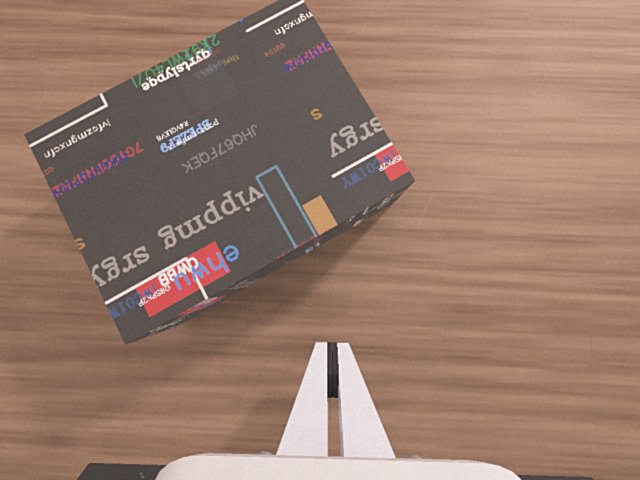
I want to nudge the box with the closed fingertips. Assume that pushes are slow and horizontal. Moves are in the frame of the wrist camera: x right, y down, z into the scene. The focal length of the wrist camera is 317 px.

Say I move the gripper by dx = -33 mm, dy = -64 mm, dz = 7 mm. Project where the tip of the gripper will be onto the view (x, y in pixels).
[261, 212]

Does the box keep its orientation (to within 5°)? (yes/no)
yes
